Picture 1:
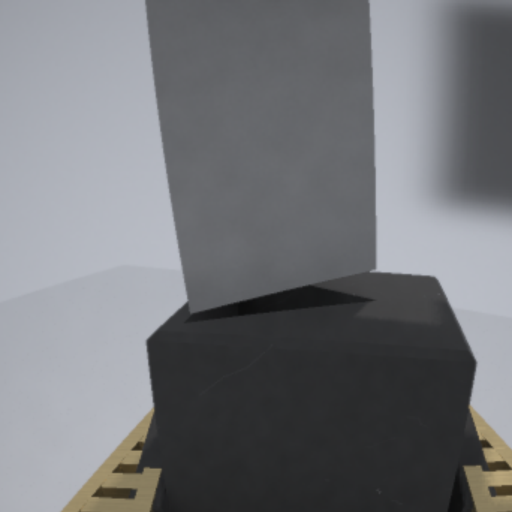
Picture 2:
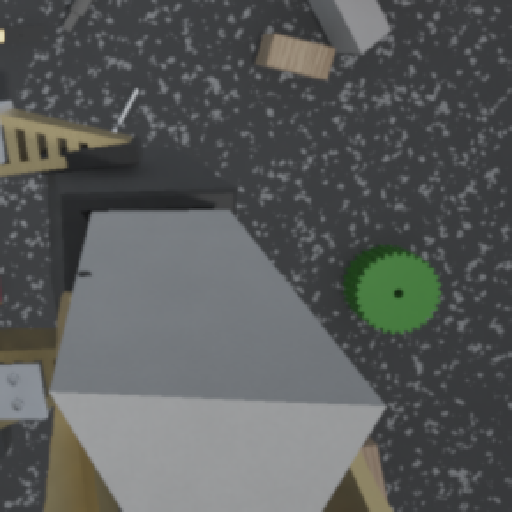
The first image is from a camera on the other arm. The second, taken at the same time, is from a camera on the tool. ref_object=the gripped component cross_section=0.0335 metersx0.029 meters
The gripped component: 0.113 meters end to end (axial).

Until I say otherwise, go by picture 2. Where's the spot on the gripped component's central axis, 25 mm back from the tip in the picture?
(166, 274)
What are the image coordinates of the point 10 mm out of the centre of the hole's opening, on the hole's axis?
(155, 257)
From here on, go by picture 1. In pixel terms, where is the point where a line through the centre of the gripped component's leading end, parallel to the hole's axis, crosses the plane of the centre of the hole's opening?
(268, 290)
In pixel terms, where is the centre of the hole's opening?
(267, 294)
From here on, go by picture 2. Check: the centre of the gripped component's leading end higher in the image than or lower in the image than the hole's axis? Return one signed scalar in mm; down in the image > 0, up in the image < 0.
-0.3
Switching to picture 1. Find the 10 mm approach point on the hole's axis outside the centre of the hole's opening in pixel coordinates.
(267, 239)
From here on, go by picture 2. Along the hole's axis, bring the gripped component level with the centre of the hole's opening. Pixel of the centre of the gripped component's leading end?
(158, 244)
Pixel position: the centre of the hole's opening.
(148, 246)
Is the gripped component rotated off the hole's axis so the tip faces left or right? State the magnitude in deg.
9° right
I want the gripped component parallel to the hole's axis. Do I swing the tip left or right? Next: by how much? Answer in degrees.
9° left
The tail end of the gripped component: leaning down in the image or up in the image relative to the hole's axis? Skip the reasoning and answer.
Up
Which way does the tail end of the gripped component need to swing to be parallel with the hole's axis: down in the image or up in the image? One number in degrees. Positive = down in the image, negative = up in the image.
+3
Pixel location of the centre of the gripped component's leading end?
(161, 249)
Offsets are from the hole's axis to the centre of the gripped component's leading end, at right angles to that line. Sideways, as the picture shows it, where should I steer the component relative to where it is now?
Further left
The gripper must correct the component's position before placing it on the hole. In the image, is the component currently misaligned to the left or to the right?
To the right
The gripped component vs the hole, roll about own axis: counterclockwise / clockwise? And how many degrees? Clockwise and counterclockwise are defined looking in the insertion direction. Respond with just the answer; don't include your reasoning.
0°
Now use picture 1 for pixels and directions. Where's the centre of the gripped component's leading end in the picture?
(268, 270)
